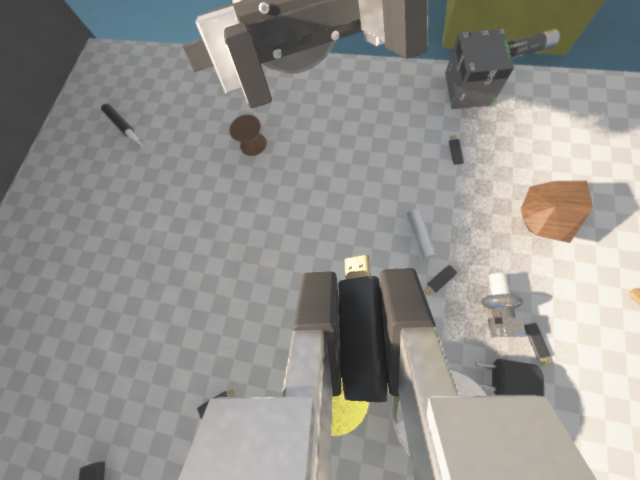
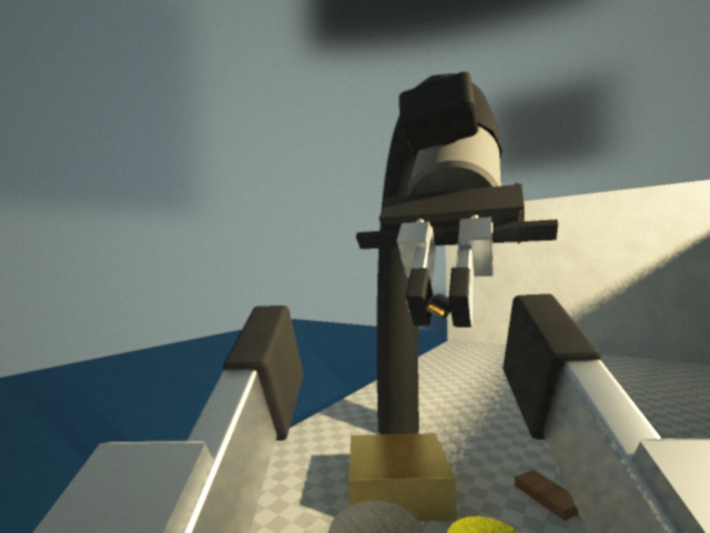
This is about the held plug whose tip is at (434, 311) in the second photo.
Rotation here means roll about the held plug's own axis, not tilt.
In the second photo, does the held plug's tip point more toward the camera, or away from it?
Toward

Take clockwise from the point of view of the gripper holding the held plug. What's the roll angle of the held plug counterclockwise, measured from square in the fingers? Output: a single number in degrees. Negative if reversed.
27
